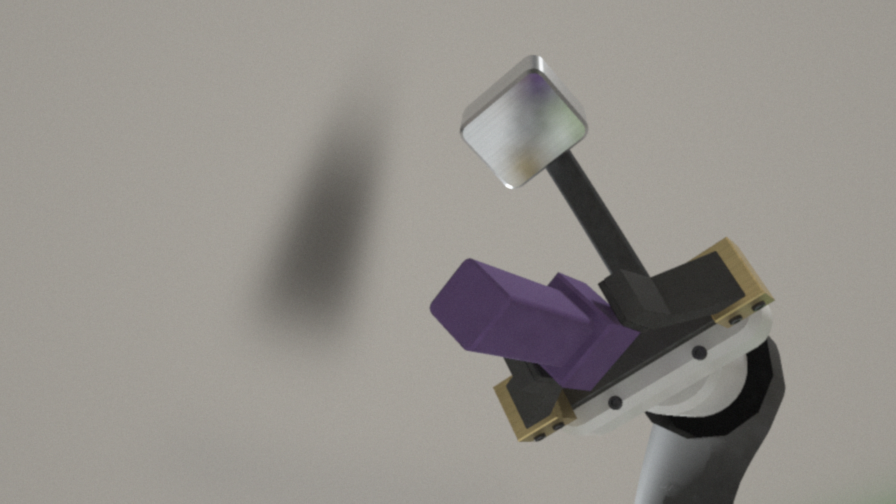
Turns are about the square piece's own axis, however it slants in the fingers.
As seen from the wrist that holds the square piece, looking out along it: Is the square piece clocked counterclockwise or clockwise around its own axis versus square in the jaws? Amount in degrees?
Clockwise, 18 degrees
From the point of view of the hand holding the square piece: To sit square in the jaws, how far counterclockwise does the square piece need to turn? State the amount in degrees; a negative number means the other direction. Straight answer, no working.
+18
